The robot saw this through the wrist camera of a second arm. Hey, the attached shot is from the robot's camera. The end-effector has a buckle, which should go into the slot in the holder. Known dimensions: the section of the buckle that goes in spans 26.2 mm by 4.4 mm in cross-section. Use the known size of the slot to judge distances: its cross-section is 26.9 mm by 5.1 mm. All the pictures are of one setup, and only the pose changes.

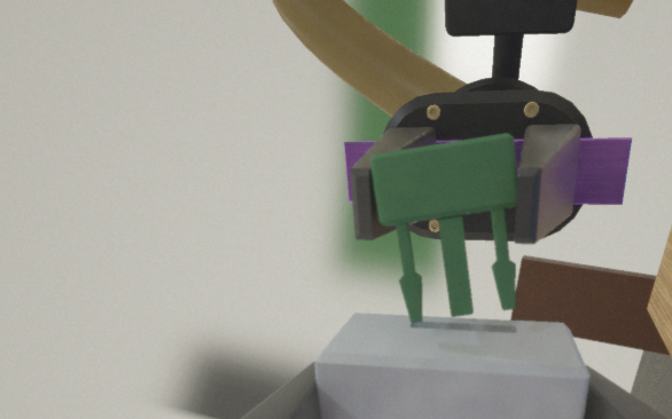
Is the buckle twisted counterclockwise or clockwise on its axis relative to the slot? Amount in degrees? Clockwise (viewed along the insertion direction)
6° counterclockwise
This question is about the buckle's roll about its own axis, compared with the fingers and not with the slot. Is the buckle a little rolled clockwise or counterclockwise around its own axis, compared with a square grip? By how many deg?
10° counterclockwise
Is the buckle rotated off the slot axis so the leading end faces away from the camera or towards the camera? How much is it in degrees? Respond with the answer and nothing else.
8° towards

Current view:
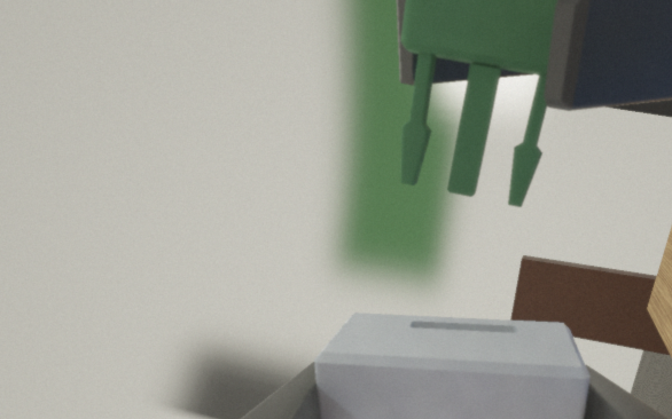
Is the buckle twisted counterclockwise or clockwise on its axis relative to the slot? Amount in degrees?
2° clockwise
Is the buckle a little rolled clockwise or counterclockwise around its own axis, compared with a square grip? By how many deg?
30° counterclockwise
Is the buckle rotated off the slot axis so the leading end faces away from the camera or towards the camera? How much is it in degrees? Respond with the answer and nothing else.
4° away

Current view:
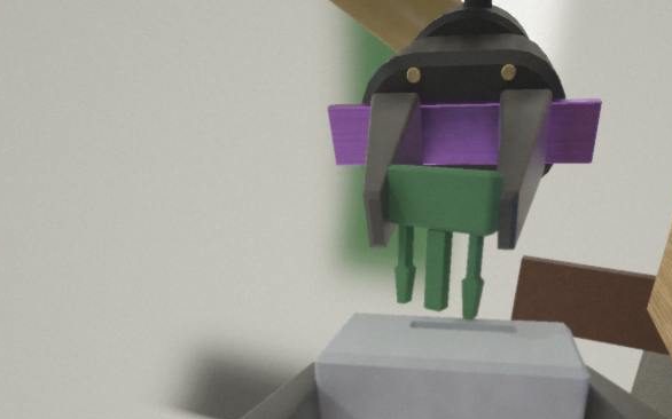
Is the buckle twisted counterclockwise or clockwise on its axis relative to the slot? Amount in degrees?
24° clockwise
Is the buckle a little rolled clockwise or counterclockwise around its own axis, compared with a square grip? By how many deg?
24° clockwise
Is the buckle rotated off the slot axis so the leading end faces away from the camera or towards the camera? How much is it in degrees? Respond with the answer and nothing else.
0°

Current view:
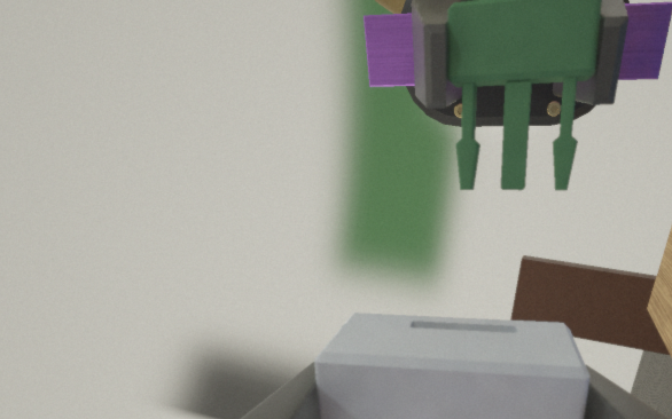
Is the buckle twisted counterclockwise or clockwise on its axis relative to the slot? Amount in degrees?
7° clockwise
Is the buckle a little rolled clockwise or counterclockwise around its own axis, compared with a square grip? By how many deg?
7° clockwise
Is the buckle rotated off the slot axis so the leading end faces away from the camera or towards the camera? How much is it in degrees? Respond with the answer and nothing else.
4° towards

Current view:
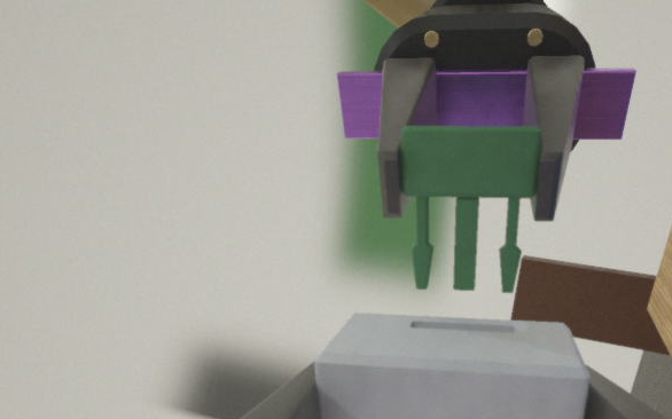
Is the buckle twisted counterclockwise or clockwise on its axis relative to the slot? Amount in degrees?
0°
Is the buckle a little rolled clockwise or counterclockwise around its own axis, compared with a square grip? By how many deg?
0°
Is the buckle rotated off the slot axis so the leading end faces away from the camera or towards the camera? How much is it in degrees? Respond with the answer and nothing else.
0°

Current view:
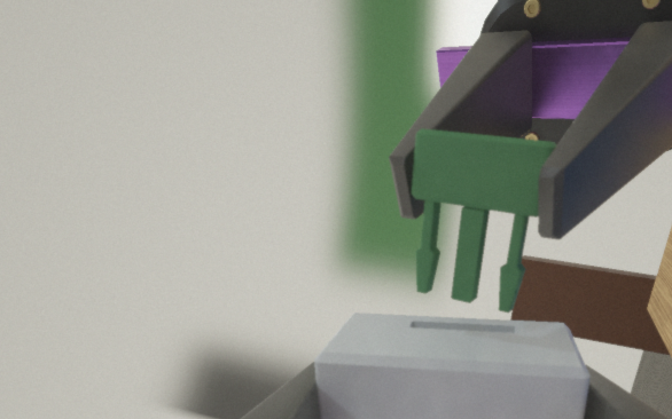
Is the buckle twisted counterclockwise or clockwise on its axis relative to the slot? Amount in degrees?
17° clockwise
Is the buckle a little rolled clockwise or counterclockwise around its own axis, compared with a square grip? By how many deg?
6° counterclockwise
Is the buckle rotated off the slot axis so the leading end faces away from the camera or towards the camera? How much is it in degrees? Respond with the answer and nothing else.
1° away

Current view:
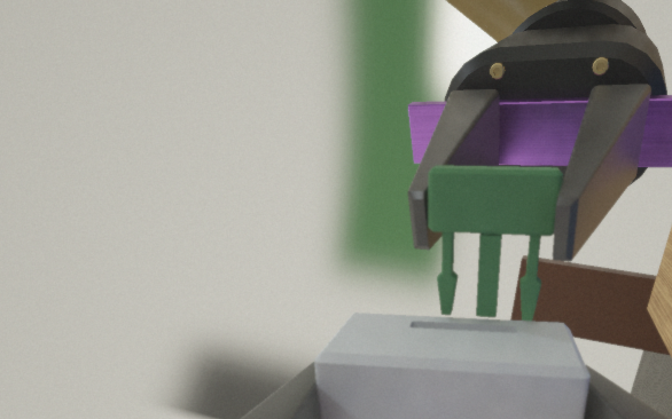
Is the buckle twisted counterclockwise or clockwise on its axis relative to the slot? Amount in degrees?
3° clockwise
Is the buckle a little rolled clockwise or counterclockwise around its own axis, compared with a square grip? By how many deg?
10° counterclockwise
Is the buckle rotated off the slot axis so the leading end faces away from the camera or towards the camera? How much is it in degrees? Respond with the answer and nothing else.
4° away

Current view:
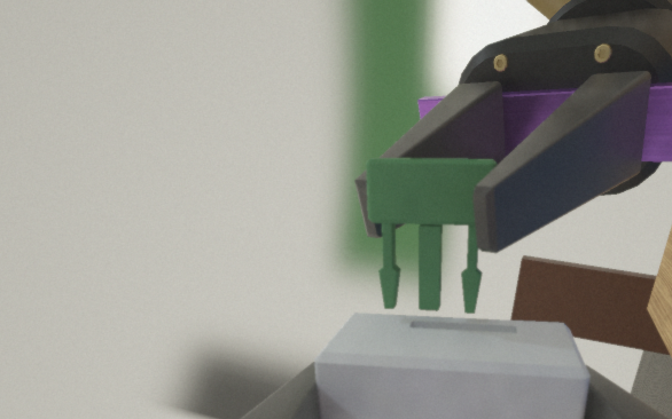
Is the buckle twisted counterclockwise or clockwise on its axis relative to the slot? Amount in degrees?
1° clockwise
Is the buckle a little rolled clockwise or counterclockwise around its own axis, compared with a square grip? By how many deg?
25° counterclockwise
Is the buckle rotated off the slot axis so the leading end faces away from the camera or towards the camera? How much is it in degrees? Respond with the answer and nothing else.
0°
